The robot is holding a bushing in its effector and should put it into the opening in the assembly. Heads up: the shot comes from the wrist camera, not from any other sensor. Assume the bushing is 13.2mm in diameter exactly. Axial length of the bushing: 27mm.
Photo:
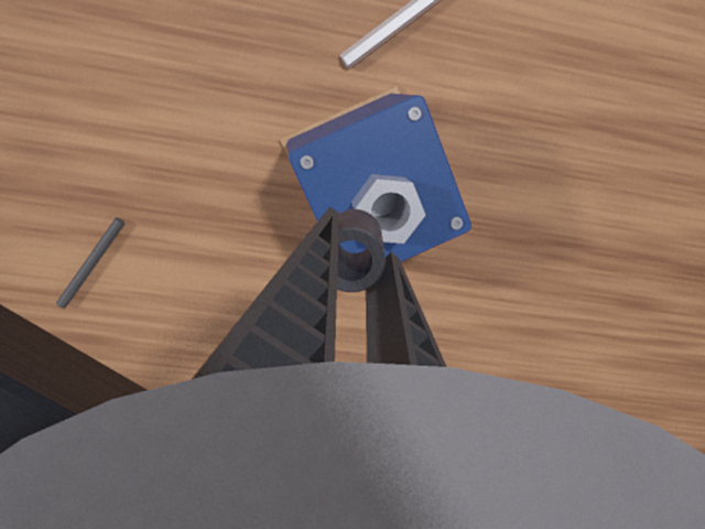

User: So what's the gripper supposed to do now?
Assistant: Tilt the bushing's back end 8° right and 3° toward the bottom of the picture, pivoting on its leading end. Shift the bushing 20.5 mm right and 7.7 mm toward the bottom of the picture. Then slide it straight in.

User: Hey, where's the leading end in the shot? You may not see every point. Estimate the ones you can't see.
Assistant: (354, 236)

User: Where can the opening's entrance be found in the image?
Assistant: (390, 211)

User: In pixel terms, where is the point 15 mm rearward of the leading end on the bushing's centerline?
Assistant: (353, 249)

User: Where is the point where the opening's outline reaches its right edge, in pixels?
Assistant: (410, 211)

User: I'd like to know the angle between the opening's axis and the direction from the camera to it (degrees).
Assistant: 16°

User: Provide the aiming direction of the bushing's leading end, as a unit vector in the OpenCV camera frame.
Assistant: [0.03, -0.23, 0.97]

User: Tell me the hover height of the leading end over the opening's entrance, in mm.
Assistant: 64.1 mm

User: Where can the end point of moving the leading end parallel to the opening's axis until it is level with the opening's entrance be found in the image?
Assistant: (331, 191)

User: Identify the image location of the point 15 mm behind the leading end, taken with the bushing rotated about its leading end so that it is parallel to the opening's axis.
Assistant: (363, 253)
